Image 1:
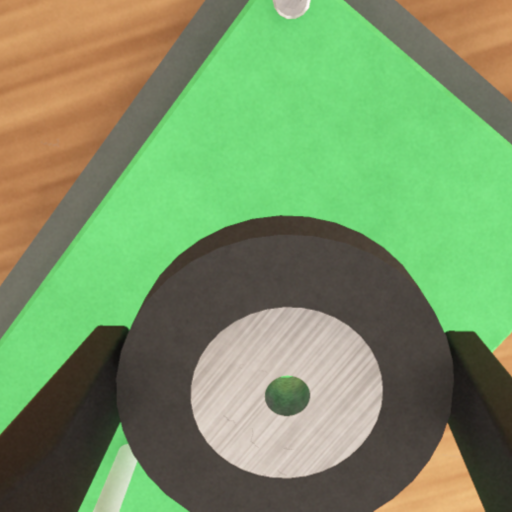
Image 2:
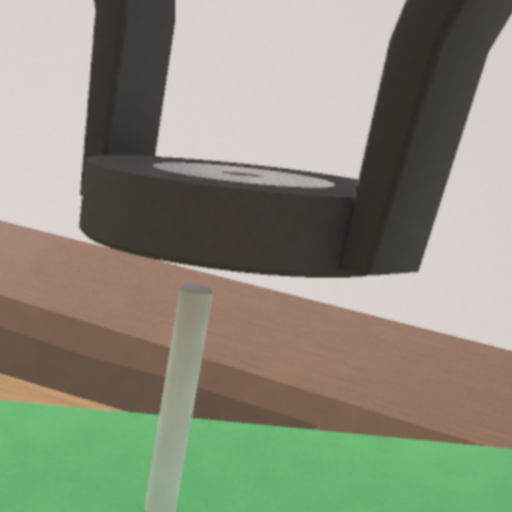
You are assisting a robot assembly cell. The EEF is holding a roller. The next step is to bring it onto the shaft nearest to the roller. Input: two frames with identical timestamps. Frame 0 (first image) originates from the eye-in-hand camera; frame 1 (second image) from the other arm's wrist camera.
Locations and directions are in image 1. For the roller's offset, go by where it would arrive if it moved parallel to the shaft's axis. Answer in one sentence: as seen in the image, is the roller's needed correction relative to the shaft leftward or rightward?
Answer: Its needed correction is rightward.
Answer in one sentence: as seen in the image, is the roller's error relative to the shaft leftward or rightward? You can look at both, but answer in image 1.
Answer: Its error is leftward.
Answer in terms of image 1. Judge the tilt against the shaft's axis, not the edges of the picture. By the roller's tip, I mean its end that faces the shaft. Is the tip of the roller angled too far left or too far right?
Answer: Too far left
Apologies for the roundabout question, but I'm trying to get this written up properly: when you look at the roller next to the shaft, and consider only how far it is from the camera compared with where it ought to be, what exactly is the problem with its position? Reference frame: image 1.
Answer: It's too far from the camera
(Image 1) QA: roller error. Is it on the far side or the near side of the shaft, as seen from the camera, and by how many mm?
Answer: Far side, 2.9 mm
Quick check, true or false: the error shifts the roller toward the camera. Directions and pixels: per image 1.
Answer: False
